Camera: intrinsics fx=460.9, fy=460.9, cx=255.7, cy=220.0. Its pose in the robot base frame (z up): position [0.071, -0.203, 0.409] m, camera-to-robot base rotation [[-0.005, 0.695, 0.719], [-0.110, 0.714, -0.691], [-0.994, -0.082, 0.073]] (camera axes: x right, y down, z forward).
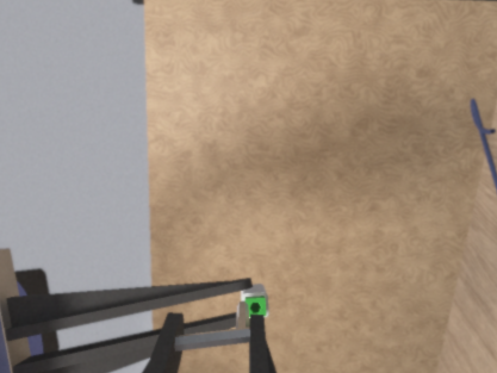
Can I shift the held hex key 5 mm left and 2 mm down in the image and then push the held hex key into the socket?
Not yet. That move goes the wrong way. Roll the held hex key 2.5 deg clockwise, as seen from its tail end. Shift the held hex key 5 mm right and 2 mm down in the image. Then push it straight in.

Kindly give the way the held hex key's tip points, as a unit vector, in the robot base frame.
[0.74, -0.67, 0.10]

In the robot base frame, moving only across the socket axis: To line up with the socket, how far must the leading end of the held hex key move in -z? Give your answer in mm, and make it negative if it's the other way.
5

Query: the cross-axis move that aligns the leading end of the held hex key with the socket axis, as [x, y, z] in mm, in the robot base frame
[1.5, 0.8, -5.5]

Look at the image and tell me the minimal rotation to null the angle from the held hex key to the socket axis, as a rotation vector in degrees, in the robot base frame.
[0, 0, 0]

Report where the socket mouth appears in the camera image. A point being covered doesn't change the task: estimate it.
(255, 307)

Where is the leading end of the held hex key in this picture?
(242, 305)

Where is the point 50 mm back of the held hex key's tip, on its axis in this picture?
(242, 332)

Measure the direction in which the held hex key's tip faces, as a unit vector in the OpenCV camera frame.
[-0.03, 0.03, 1.00]

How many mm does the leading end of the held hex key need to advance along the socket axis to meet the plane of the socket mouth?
Can't tell exactly from nearly end-on: roughly 3 to 23 mm. A look from the side would settle it.

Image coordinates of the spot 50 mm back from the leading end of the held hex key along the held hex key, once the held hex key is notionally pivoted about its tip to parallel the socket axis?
(242, 332)

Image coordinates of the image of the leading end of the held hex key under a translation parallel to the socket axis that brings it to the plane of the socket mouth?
(242, 302)

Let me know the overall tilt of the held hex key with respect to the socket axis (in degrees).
0.0 deg
